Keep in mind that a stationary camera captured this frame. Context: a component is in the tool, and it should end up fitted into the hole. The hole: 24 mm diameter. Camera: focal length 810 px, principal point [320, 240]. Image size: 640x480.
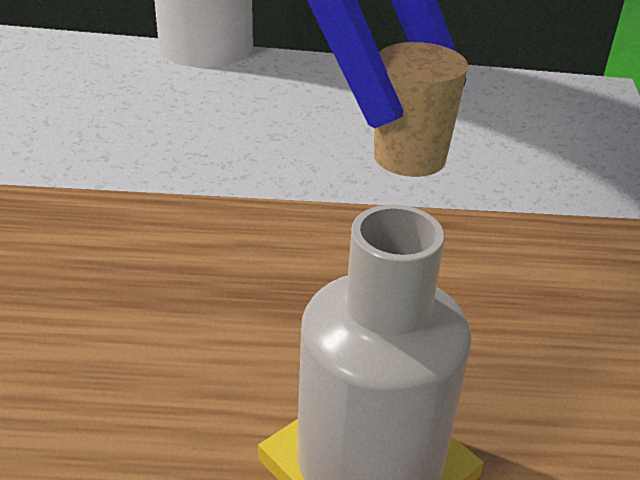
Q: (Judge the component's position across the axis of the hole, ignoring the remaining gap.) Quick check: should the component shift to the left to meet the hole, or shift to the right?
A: It should shift to the left.

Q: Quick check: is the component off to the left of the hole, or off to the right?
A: It's off to the right.
